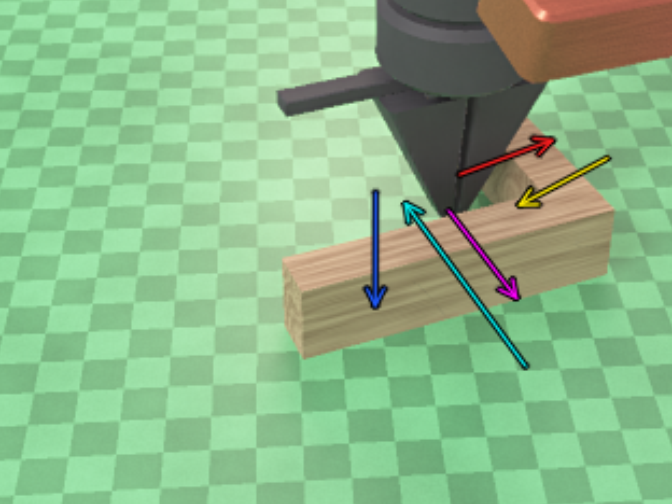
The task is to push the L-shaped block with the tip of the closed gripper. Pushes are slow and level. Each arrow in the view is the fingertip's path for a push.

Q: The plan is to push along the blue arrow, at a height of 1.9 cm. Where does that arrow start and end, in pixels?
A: From [375, 192] to [375, 305]

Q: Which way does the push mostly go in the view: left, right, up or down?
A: down

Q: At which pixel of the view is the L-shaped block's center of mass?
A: [476, 215]

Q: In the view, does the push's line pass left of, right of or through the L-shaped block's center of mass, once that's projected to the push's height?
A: Left of it

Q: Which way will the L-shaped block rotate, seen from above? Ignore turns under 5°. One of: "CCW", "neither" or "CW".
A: CCW
